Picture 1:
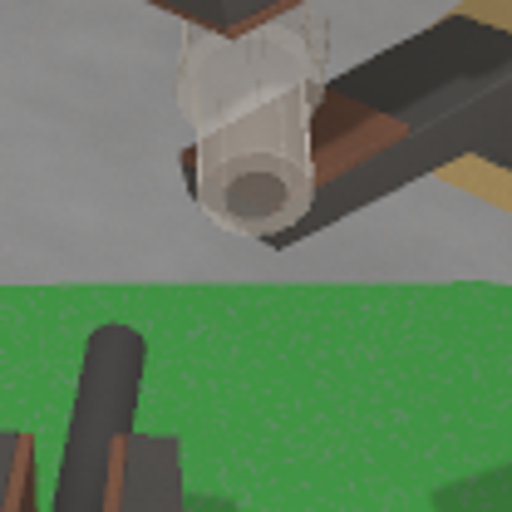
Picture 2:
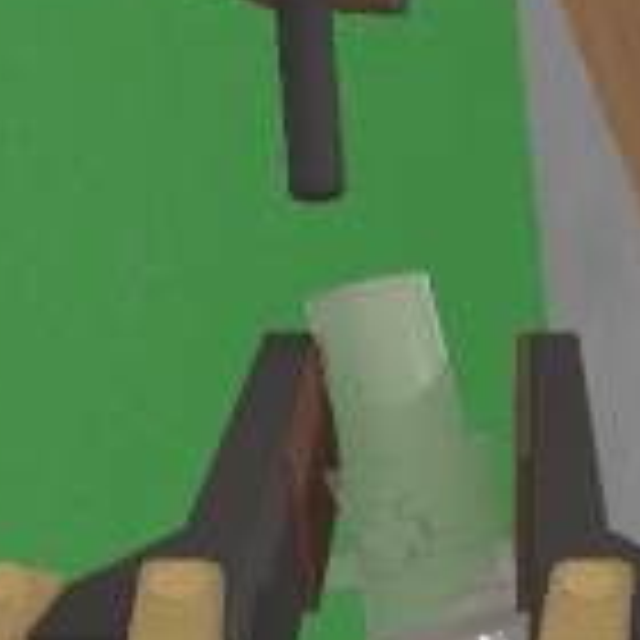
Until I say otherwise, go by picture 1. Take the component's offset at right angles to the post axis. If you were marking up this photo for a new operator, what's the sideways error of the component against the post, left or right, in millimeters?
Right, 13.4 mm
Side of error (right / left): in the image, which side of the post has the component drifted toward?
Right
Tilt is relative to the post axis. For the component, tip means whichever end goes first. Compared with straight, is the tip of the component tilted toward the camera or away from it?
The tip is tilted 7° away from the camera.
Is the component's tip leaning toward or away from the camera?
It's leaning away from the camera.
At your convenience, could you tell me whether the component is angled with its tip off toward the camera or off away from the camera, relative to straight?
Away
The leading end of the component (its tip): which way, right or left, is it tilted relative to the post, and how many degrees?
Right, 7°
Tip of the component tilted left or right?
Right
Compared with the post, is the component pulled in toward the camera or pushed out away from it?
Pulled in
